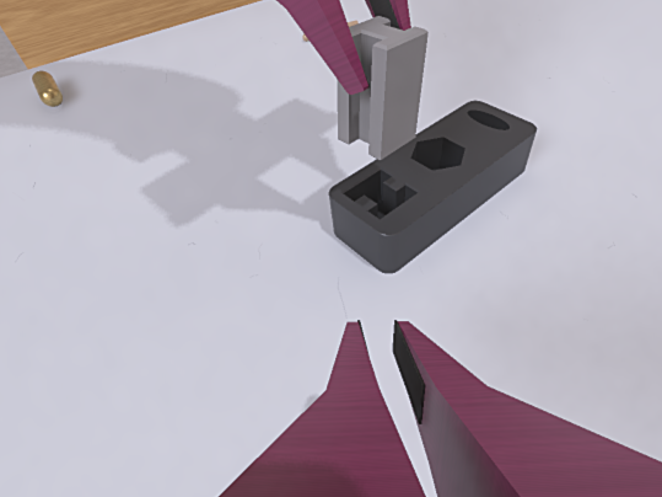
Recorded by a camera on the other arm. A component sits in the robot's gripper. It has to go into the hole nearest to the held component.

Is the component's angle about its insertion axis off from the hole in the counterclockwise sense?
Yes.
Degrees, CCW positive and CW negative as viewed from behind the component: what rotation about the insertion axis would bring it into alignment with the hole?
-6°
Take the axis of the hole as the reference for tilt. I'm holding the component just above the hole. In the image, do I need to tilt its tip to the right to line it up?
Yes
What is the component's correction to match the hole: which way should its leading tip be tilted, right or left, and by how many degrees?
Right, 4 degrees
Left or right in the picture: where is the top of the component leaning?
Right
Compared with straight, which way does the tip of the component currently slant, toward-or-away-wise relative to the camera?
Toward the camera
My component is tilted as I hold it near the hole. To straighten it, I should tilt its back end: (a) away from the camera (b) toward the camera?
b
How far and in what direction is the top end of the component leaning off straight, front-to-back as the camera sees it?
4° away from the camera
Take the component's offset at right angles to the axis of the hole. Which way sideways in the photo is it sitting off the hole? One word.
left
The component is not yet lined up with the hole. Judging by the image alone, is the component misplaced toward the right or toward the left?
Toward the left
